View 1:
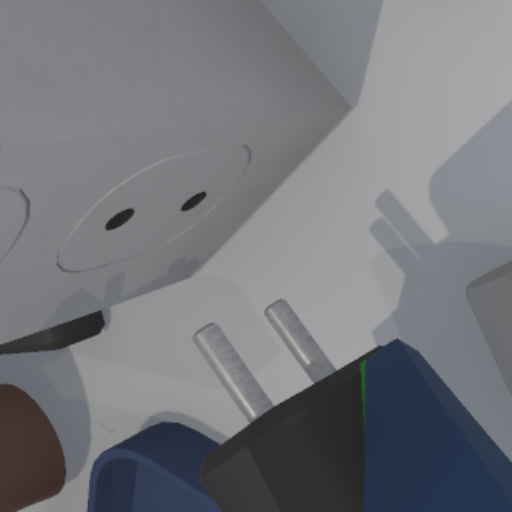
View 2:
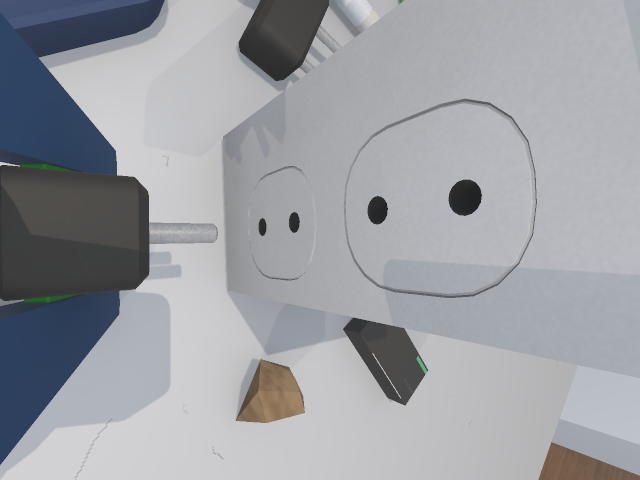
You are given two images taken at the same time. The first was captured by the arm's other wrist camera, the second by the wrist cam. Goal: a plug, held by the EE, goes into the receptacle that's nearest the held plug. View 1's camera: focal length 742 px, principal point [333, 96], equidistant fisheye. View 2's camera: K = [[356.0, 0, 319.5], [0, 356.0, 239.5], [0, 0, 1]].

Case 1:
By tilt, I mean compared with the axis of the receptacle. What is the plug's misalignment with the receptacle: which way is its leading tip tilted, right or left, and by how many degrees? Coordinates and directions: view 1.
Right, 2 degrees

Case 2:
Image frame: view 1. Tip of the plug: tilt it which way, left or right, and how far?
2° to the left

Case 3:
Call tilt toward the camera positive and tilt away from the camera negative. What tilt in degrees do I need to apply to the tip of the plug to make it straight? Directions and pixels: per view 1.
+2°

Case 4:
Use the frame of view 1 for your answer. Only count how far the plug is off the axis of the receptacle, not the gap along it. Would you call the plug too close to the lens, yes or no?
Yes

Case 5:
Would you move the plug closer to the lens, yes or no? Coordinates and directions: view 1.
No
